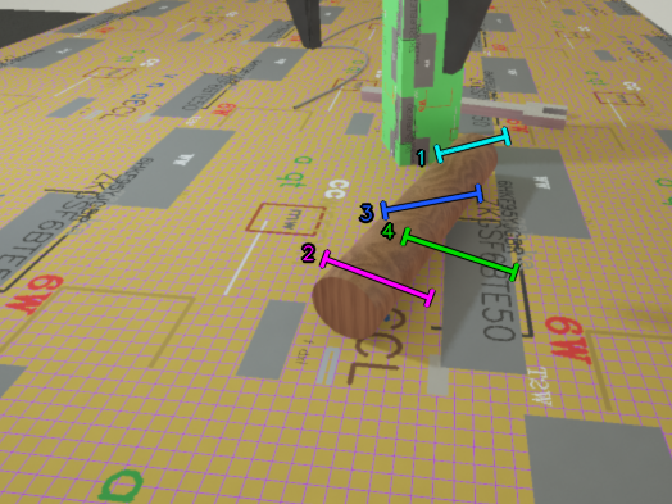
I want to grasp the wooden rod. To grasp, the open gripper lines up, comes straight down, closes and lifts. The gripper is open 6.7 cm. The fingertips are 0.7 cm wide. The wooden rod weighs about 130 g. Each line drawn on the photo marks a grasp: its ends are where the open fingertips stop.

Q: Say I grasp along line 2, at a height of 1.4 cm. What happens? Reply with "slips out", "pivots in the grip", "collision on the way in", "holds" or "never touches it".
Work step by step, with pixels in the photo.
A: Open fingertips: (324, 258) and (429, 297)
Way in: clear.
The fingers overlap it by 2.4 cm from their tips.
Width at the pads: 3.7 cm
Once gripped, the pads press on it head-on.
Weight: about 130 g
Center of mass: (423, 216), 6.4 cm horizontally from the middle of where it's gripped
The pads can hold that.
Answer: holds
